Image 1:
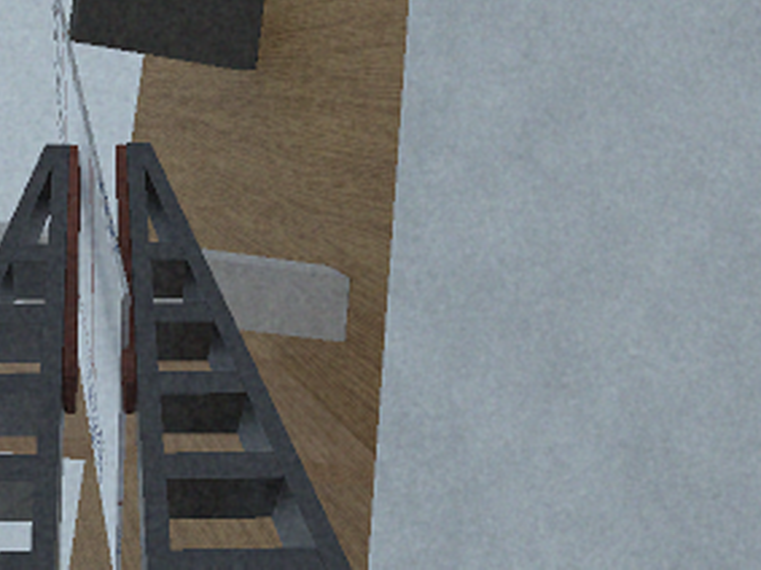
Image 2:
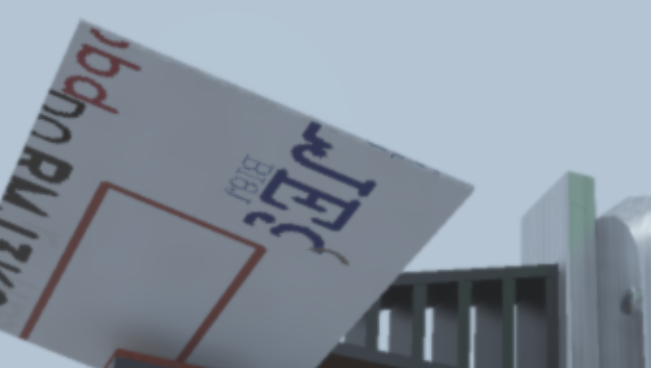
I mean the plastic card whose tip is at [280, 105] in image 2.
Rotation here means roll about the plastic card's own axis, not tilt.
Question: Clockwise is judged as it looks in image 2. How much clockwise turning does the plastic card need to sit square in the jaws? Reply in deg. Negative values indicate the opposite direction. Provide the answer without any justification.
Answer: -10.5
